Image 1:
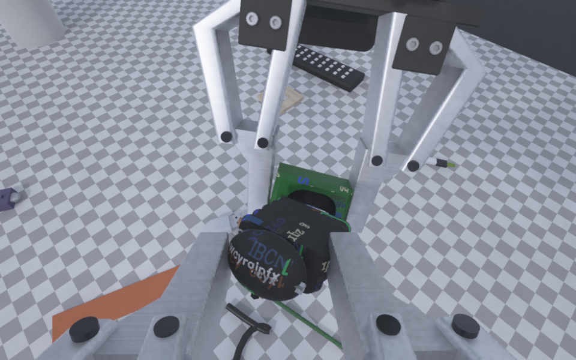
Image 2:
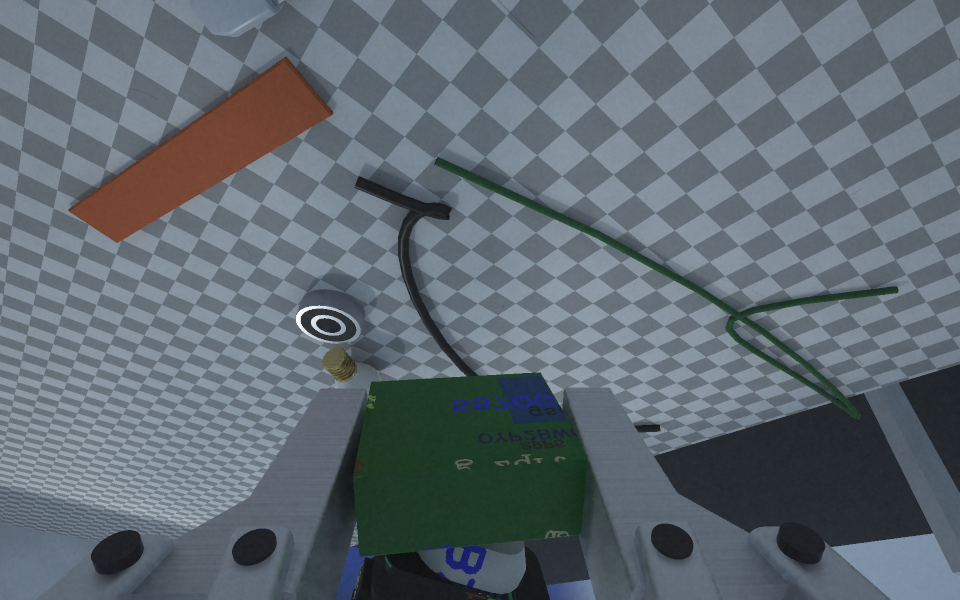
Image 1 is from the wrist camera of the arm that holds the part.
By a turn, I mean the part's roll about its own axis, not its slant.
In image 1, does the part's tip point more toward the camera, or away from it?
away
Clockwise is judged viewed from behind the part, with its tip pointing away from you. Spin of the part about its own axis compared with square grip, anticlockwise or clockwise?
clockwise
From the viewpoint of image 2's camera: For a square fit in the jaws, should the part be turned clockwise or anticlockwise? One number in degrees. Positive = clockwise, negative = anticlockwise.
+14
